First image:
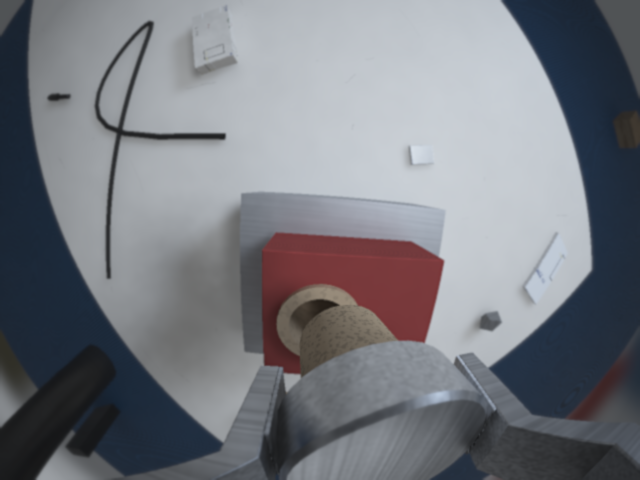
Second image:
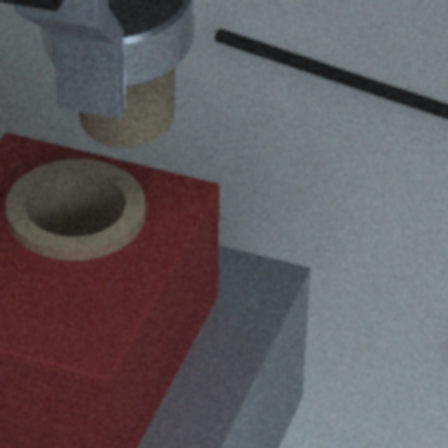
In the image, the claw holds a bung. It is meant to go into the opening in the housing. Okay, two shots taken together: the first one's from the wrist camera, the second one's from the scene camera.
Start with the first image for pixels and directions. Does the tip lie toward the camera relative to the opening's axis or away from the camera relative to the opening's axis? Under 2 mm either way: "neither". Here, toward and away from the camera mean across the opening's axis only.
toward

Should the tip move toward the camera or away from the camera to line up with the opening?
away

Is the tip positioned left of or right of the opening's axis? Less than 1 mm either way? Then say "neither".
right

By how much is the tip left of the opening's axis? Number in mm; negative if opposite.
-7.1

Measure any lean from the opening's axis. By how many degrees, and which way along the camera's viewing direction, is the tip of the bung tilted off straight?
1.6° toward the camera

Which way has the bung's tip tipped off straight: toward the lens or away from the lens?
Toward the lens, by 1.6°.
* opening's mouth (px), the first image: (319, 326)
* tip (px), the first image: (342, 342)
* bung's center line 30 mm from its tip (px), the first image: (377, 427)
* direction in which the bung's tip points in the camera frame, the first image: [-0.14, -0.22, 0.97]
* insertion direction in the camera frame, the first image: [-0.03, -0.20, 0.98]
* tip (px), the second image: (127, 114)
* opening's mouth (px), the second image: (75, 203)
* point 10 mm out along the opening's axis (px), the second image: (73, 174)
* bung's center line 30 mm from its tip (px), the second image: (117, 21)
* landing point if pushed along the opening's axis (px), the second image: (130, 227)
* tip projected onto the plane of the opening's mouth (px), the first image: (332, 290)
